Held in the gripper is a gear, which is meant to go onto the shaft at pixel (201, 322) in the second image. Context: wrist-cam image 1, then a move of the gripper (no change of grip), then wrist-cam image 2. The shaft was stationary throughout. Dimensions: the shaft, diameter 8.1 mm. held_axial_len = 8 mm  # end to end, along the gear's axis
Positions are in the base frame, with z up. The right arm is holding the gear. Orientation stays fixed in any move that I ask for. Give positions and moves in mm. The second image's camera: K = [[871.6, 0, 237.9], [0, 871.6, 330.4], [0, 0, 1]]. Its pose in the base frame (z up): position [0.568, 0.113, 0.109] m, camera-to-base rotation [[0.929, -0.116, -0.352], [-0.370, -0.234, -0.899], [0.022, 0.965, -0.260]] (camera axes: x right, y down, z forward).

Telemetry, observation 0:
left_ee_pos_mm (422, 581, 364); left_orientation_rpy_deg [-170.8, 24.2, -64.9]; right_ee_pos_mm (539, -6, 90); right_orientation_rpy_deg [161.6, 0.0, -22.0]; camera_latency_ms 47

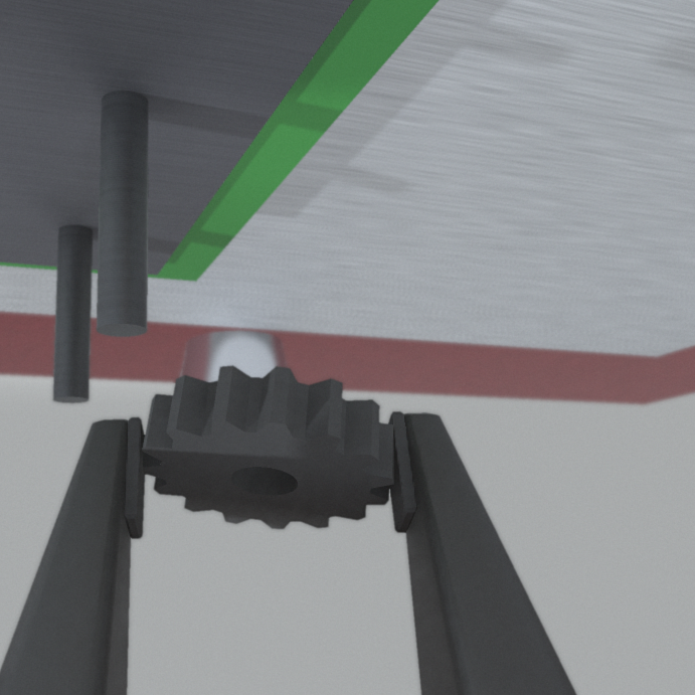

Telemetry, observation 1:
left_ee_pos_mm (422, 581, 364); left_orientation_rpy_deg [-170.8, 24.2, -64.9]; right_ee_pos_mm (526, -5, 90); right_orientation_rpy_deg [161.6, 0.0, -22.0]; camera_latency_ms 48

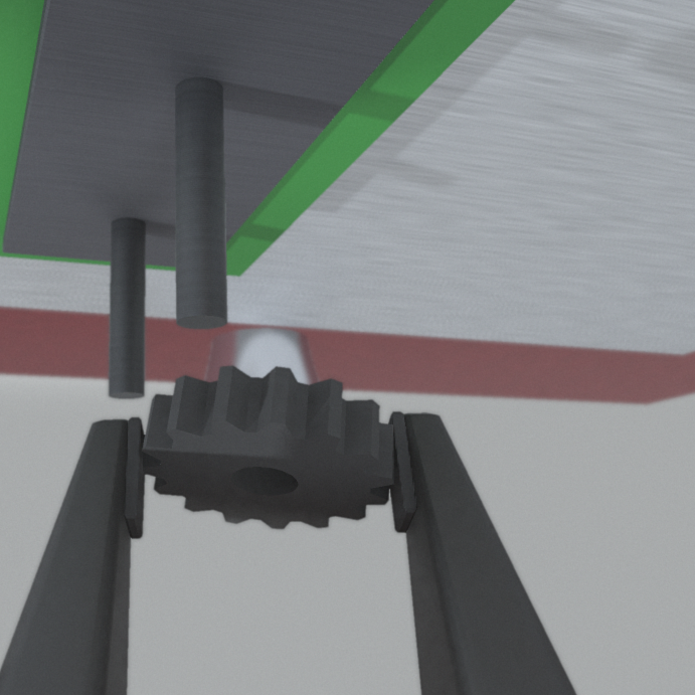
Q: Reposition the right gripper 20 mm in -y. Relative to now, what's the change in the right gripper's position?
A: (0, -20, 0)

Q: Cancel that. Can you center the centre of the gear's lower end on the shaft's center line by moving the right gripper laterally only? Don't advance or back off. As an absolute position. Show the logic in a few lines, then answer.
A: Now at (526, -5, 90)
Move by (-11, -1, 0)
x: 526 - 11 = 515
y: -5 - 1 = -6
z: 90 + 0 = 90
Answer: (515, -6, 90)
